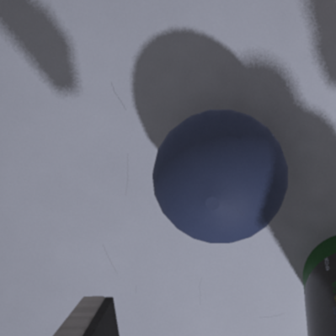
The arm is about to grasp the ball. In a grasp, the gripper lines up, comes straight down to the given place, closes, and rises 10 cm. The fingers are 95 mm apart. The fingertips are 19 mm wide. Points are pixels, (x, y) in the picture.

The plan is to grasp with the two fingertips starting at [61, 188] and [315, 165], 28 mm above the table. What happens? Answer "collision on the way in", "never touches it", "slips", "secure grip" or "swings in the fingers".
secure grip
